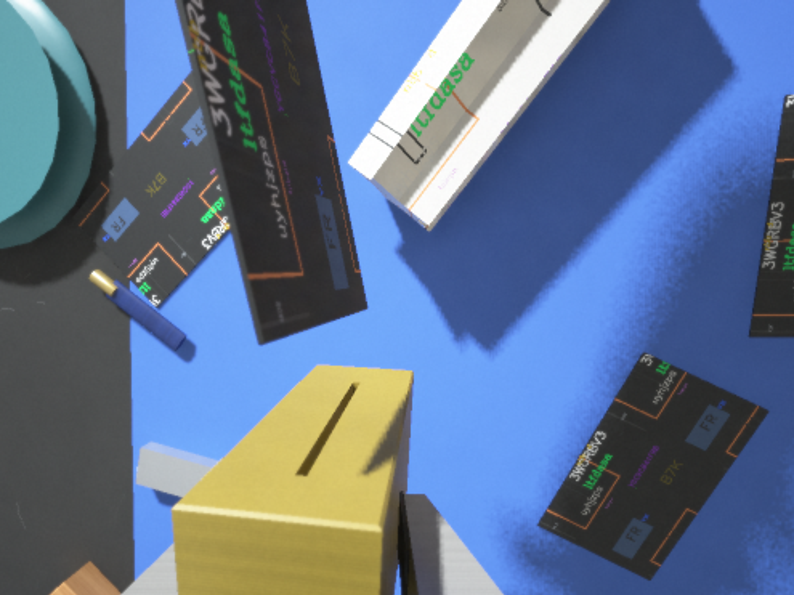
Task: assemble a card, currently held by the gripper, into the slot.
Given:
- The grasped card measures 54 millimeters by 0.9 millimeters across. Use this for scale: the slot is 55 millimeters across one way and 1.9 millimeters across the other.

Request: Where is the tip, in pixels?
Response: (329, 322)

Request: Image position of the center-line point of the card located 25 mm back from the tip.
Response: (297, 174)

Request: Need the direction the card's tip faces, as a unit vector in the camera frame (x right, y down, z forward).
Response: [0.20, 0.96, 0.17]

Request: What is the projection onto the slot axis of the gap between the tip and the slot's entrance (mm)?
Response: 21.1

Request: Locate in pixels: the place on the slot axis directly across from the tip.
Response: (337, 314)

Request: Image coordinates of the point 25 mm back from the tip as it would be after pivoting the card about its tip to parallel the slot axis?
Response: (330, 169)

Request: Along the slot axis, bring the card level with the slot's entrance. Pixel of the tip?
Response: (327, 434)

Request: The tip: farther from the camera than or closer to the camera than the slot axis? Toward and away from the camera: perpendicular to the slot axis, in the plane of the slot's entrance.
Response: closer

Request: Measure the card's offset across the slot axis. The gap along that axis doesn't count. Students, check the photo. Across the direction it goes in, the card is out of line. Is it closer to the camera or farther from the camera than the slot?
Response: Closer

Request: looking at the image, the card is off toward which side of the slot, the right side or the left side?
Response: the left side

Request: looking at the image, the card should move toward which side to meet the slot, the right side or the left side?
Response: the right side

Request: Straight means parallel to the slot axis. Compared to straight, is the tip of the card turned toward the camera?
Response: Yes

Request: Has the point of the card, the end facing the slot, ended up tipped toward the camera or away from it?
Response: Toward the camera

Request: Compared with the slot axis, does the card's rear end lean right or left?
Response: left

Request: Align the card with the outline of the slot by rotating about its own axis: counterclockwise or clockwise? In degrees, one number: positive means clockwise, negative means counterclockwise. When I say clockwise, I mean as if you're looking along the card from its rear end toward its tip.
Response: -6.1
